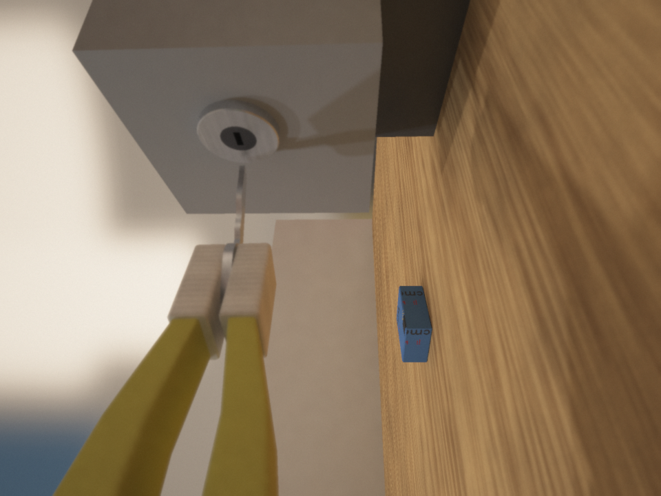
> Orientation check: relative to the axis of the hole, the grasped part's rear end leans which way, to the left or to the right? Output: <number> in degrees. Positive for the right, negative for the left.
+3

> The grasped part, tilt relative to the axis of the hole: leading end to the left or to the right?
left

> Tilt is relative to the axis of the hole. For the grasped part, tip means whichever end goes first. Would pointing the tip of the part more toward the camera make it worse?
Yes

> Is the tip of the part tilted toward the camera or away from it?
toward

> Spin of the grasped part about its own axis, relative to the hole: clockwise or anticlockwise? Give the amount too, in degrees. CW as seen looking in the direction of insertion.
clockwise, 2°

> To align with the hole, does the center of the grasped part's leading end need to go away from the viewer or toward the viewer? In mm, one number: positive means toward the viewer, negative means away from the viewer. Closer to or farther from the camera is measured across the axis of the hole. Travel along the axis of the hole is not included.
+12

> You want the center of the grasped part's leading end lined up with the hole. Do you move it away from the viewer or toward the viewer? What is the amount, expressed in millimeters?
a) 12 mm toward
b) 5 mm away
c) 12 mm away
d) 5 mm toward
a

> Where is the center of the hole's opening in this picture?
[238, 138]

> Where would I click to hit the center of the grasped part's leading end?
[242, 166]

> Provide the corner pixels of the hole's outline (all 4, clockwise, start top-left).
[232, 132], [239, 132], [244, 145], [237, 145]

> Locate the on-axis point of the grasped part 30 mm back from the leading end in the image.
[238, 243]

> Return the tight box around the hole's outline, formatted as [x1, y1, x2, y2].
[232, 132, 244, 145]

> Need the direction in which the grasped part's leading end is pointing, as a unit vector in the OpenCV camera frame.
[-0.02, -0.94, 0.35]

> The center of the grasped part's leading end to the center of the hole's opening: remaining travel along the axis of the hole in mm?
3 mm

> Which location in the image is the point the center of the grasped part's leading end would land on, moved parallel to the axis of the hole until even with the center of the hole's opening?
[243, 160]

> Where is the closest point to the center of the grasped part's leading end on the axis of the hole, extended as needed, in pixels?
[237, 145]
